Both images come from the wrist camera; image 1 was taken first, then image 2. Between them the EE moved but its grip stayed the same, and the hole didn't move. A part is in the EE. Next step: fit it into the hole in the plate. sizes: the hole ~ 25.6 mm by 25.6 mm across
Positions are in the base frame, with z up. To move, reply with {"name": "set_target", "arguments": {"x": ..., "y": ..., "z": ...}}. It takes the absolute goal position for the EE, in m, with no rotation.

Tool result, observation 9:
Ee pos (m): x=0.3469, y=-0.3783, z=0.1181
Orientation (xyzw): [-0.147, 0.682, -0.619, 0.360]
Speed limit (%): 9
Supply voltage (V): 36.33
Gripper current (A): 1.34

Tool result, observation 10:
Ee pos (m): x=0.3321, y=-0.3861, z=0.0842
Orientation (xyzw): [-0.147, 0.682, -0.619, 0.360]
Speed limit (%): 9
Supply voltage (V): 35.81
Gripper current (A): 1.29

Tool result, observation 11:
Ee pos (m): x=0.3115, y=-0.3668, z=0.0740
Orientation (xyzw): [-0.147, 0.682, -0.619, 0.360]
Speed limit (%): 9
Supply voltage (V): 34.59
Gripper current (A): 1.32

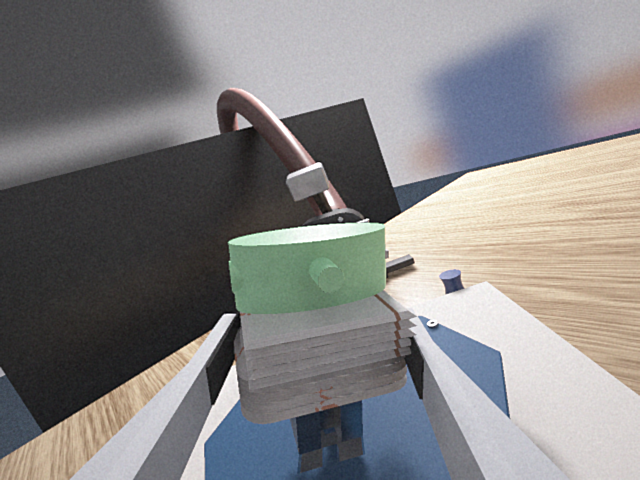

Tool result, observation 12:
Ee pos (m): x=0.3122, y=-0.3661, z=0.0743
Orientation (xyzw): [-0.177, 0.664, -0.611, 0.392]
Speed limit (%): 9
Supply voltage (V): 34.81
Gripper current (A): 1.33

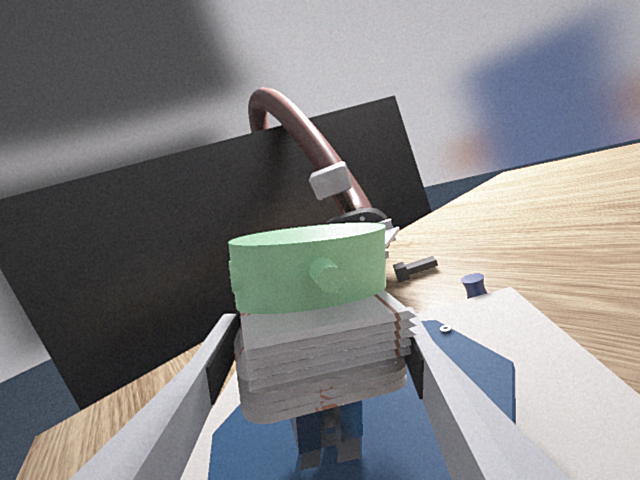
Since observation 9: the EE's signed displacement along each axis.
x=-0.0347, y=0.0122, z=-0.0438
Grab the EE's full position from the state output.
x=0.3122, y=-0.3661, z=0.0743
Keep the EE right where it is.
{"name": "set_target", "arguments": {"x": 0.3122, "y": -0.3661, "z": 0.0743}}
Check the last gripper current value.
1.33 A
